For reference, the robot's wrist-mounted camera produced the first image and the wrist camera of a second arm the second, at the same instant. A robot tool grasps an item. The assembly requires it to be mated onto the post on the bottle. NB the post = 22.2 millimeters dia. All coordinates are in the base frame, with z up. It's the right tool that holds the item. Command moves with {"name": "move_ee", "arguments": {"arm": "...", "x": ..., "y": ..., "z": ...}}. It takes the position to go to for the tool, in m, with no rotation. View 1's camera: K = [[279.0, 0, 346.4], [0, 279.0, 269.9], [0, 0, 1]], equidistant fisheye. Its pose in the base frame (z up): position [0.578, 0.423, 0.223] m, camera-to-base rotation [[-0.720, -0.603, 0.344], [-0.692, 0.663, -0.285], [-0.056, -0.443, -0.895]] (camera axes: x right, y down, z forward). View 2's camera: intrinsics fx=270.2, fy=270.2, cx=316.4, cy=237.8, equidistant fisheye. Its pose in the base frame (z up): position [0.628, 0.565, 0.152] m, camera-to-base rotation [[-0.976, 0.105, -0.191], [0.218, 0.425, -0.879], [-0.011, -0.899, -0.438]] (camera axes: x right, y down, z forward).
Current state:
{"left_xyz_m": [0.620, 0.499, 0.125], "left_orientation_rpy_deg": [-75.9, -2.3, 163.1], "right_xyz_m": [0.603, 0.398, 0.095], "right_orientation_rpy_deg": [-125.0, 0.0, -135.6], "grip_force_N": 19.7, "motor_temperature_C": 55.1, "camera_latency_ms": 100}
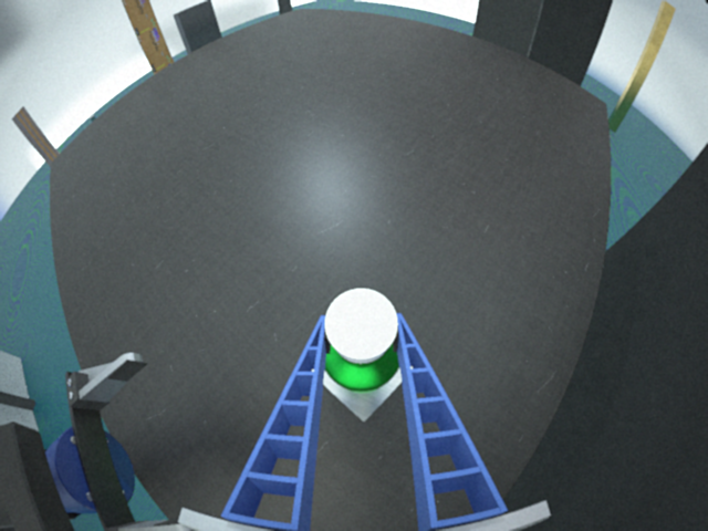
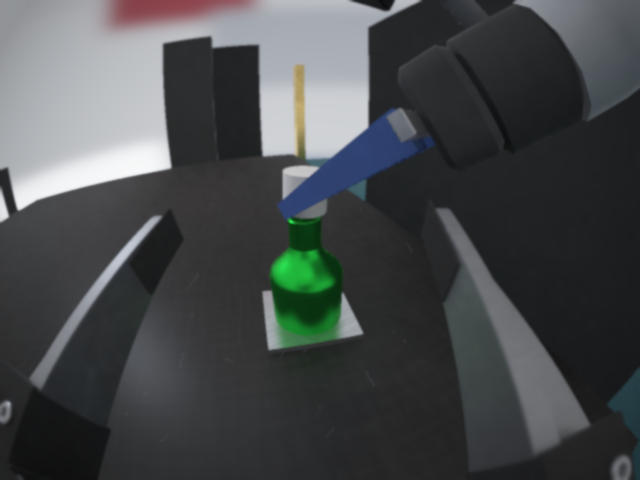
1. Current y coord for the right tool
0.398 m
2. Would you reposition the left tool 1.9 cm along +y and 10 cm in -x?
{"name": "move_ee", "arguments": {"arm": "left", "x": 0.520, "y": 0.518, "z": 0.125}}
